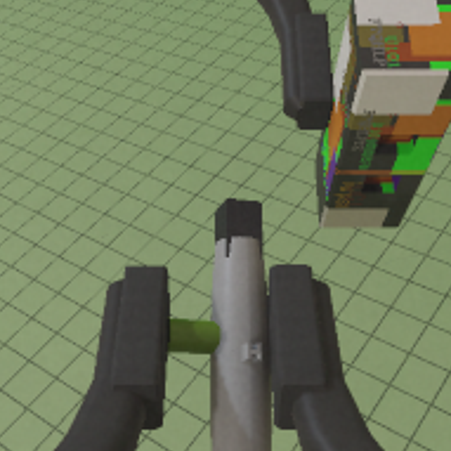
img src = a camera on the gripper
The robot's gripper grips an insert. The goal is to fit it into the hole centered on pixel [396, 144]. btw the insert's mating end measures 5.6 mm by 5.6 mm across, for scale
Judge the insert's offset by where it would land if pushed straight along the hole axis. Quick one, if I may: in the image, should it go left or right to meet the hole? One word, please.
right

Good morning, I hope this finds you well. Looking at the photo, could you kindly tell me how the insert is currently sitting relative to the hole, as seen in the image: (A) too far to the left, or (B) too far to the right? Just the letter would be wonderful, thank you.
A

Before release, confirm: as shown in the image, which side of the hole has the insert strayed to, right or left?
Left

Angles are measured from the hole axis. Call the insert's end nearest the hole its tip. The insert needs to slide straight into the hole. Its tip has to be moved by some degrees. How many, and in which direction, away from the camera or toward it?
7 degrees, away from the camera.

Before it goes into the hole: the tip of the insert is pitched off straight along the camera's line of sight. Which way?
Toward the lens

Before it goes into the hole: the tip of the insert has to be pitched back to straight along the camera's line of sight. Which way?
Away from the lens

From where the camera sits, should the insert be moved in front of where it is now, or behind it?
behind

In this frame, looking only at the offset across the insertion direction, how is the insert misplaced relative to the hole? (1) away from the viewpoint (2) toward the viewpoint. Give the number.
2

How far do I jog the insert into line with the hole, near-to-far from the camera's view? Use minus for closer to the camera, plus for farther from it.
+10.9 mm
